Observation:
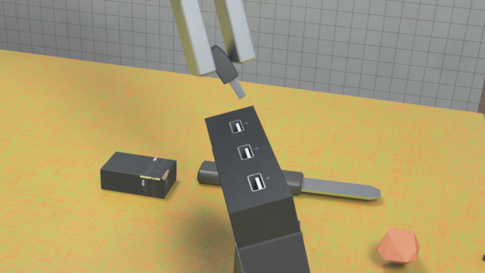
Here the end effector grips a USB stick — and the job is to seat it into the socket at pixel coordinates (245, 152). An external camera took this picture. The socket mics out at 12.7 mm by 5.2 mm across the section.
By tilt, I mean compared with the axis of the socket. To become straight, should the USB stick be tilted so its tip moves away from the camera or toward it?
It should be tilted so its tip moves away from the camera.

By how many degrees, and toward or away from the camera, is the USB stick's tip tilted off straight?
9.6 degrees, toward the camera.

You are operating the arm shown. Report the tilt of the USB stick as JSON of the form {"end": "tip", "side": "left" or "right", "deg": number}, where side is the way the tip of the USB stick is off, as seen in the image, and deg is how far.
{"end": "tip", "side": "right", "deg": 19.1}

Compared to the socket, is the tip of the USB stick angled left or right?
Right.

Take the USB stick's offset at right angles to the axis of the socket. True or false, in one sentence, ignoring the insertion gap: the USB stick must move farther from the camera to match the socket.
False, it must not move farther from the camera.

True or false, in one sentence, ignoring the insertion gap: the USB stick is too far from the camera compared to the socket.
True, it is too far from the camera.
